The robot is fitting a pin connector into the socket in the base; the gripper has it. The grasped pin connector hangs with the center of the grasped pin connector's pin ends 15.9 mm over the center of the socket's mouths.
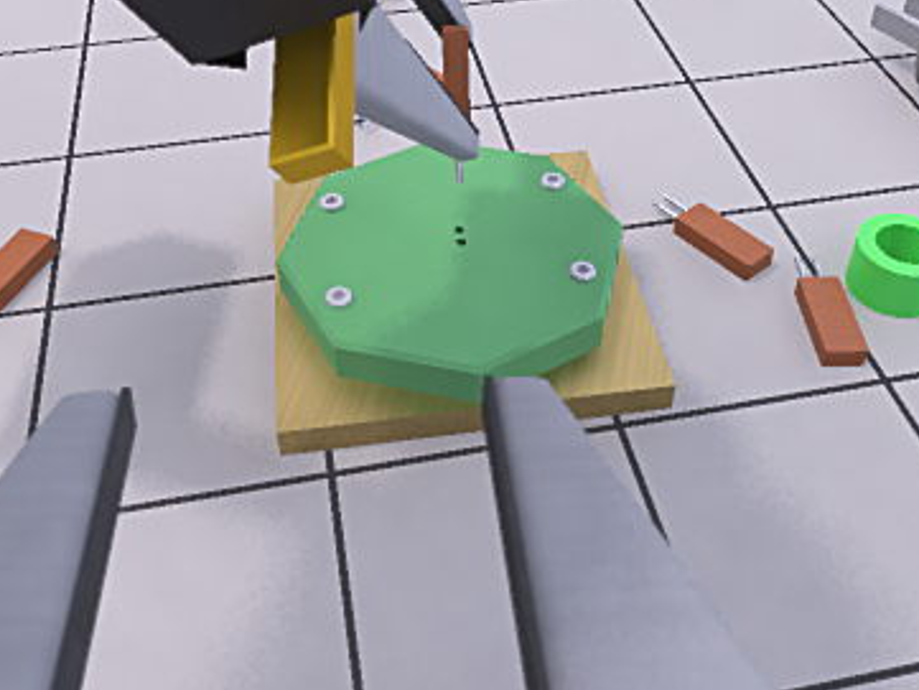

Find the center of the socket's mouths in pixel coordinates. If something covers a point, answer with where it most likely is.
(459, 235)

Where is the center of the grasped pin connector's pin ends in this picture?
(459, 179)

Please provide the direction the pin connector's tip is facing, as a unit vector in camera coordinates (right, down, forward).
[0.03, 0.97, 0.26]

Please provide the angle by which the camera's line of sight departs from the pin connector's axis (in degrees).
77°

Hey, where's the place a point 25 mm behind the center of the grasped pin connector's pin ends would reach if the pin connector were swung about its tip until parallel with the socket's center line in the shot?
(457, 62)

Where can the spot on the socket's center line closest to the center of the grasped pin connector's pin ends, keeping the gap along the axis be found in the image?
(458, 170)

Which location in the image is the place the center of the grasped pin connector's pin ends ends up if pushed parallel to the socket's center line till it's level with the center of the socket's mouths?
(460, 245)

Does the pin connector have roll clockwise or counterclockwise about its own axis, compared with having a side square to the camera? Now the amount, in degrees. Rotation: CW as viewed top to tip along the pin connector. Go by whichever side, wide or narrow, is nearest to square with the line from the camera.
Hard to tell from this view: probably between 13° clockwise and 22° counterclockwise. A closer look or another angle would help.

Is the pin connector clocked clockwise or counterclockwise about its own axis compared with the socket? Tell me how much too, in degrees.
Hard to tell from this view: probably between 15° clockwise and 21° counterclockwise. A closer look or another angle would help.

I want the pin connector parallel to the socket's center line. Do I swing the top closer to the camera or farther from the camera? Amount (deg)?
Closer, 25°

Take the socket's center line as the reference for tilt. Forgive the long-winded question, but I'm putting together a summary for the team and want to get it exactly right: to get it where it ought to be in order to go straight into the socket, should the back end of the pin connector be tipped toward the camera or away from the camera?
Toward

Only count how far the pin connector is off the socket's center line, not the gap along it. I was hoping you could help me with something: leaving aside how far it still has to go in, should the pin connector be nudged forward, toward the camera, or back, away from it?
back

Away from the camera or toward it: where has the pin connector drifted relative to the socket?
Toward it

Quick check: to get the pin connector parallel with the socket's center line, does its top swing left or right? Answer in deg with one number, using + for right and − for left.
1

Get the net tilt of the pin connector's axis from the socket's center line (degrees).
25°
